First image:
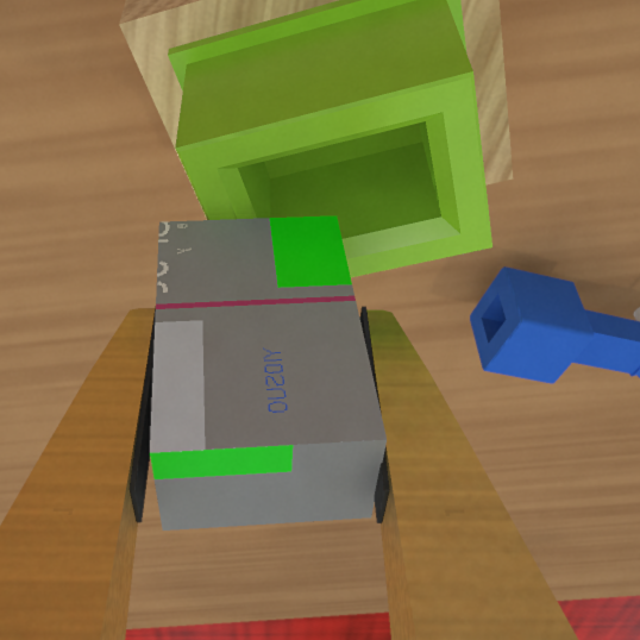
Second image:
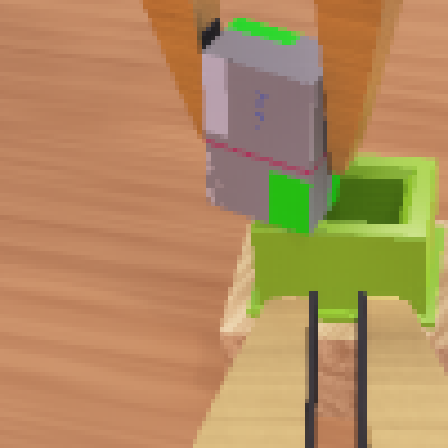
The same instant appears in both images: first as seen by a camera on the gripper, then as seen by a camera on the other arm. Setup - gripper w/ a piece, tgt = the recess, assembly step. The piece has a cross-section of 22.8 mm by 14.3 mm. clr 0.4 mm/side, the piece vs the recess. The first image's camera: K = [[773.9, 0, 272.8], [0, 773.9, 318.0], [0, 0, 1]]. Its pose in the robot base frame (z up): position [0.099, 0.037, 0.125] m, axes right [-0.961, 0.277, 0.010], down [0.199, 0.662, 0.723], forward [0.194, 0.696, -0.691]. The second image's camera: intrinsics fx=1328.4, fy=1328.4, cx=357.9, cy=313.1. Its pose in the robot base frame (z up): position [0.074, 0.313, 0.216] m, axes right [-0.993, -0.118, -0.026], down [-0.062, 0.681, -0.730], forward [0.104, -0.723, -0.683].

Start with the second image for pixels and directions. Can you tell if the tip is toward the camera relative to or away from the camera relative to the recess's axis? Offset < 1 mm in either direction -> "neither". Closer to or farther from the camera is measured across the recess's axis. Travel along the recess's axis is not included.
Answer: toward
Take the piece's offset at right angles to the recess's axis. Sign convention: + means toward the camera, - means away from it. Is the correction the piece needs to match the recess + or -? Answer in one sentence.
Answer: The correction is -.
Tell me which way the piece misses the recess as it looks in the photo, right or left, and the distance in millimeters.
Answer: Left, 15.0 millimeters
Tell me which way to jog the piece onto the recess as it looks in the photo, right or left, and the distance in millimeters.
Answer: Right, 15.0 millimeters
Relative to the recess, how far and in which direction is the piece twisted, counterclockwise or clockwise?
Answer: It's twisted 17° clockwise.
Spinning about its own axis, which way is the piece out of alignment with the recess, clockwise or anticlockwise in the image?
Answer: It's out clockwise.
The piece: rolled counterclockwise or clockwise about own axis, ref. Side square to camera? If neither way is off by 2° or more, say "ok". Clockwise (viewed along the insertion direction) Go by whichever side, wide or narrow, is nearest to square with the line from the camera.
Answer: clockwise
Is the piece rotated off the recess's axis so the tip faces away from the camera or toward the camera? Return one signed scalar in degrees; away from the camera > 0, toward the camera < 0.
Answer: 1
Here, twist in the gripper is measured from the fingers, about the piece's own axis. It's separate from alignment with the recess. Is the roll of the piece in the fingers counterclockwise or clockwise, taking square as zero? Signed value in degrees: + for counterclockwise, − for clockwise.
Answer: 0
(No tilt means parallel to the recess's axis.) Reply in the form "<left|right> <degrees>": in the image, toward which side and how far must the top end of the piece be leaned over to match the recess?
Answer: left 4
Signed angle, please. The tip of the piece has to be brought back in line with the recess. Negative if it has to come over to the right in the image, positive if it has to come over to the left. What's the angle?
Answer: -4°
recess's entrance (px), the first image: (343, 202)
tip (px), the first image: (249, 261)
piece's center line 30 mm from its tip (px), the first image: (264, 443)
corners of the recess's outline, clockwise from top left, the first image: (237, 177), (428, 130), (443, 226), (271, 264)
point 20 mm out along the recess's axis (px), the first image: (357, 315)
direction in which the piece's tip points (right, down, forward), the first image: [-0.08, -0.70, 0.71]
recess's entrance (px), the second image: (346, 192)
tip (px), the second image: (273, 199)
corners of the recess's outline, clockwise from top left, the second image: (295, 167), (406, 172), (399, 218), (283, 211)
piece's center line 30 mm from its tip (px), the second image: (273, 75)
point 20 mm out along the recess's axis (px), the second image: (342, 111)
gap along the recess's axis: 1.1 mm
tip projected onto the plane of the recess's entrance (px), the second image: (273, 204)
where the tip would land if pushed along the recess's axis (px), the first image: (249, 255)
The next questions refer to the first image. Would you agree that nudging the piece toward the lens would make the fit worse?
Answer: No
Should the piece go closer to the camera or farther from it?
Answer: Closer
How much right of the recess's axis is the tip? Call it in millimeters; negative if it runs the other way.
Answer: -12.7
